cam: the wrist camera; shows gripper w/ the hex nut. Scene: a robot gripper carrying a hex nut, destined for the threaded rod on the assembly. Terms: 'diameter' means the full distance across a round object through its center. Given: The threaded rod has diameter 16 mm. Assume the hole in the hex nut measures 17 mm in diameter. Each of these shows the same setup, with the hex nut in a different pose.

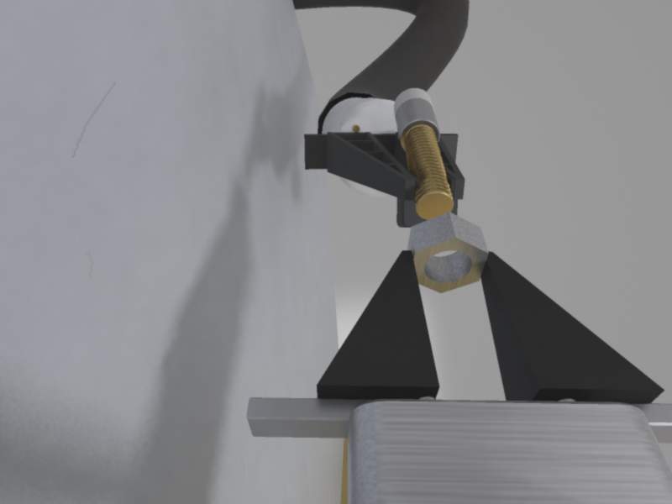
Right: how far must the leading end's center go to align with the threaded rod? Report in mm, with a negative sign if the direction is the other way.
0.0
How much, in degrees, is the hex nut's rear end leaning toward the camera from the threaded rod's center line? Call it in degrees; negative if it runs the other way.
0.0
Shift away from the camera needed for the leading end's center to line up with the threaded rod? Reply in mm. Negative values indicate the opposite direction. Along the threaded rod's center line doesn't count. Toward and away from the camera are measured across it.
0.0
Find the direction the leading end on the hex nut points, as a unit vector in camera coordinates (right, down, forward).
[0.02, -0.71, 0.70]

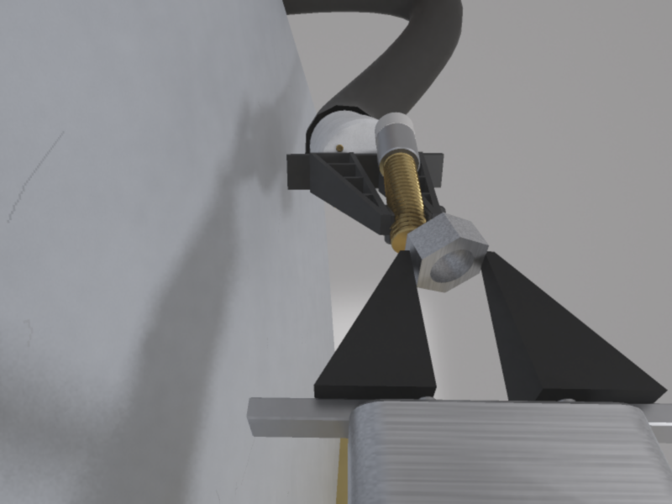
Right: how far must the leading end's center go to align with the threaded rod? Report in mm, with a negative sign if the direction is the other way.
-9.9
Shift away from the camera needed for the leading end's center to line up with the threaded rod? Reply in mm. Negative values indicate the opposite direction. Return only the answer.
+4.3
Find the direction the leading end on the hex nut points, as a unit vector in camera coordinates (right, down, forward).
[-0.27, -0.69, 0.68]
